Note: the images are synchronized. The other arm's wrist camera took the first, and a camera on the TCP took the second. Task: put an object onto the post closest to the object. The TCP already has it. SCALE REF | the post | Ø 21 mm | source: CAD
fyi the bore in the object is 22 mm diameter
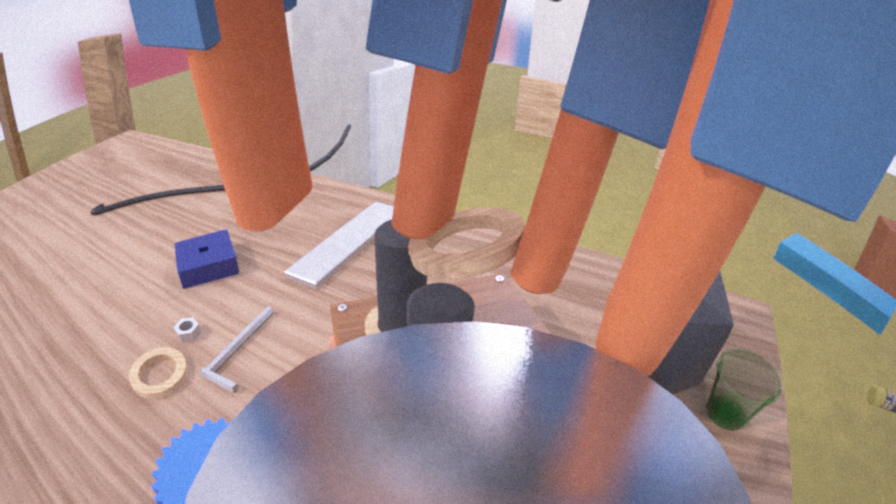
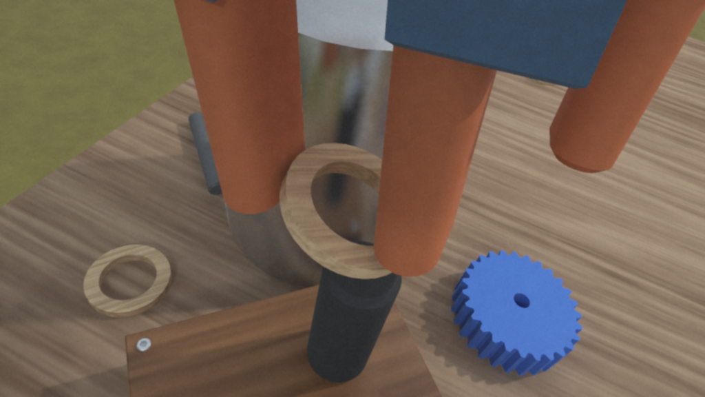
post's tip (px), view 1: x=441, y=299
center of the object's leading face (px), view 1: x=468, y=246
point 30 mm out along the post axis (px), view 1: x=446, y=212
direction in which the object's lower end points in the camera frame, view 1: [0.23, 0.86, 0.46]
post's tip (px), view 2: x=363, y=268
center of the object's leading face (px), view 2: x=349, y=212
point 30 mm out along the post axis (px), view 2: x=389, y=188
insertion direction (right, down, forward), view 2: [-0.16, 0.67, 0.73]
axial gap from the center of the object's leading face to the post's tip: 20 mm
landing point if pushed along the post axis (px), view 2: x=337, y=262
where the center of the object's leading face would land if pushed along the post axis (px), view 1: x=463, y=302
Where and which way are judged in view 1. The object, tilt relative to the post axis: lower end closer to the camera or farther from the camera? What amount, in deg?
closer, 4°
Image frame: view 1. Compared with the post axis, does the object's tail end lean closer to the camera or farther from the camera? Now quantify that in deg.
farther, 4°
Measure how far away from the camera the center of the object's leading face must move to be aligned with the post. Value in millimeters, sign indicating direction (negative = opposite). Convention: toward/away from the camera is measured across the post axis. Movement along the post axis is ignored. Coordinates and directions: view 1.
1
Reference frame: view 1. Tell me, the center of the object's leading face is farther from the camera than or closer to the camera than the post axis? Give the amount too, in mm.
closer, 1 mm
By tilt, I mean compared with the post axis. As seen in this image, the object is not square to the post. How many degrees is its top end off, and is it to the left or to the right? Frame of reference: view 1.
16 degrees, to the left
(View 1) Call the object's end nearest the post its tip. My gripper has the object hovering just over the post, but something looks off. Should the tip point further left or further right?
Further left.
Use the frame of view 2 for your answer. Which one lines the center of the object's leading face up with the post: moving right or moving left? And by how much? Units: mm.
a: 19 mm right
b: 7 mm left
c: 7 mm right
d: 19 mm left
c
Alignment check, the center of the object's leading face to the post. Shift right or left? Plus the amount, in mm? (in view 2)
right, 7 mm
